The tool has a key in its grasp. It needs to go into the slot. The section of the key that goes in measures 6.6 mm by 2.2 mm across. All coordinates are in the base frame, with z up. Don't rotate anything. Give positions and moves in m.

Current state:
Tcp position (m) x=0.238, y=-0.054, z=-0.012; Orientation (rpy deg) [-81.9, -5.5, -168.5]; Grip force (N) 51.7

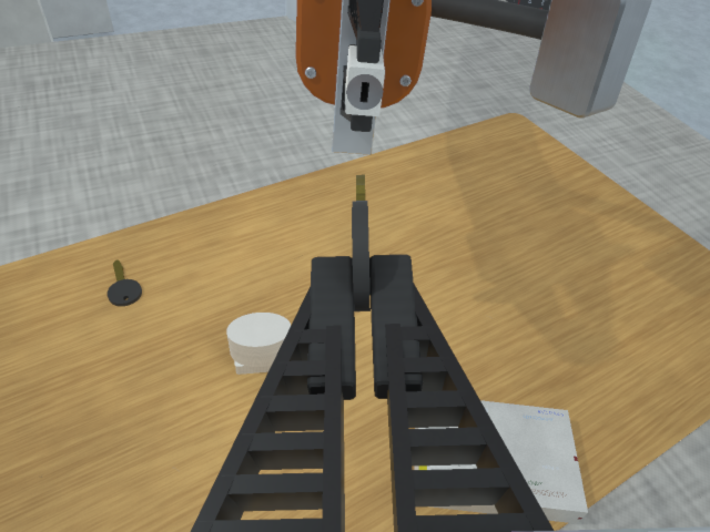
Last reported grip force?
51.7 N

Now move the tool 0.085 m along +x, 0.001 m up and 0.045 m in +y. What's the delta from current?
x=0.085, y=0.045, z=0.001
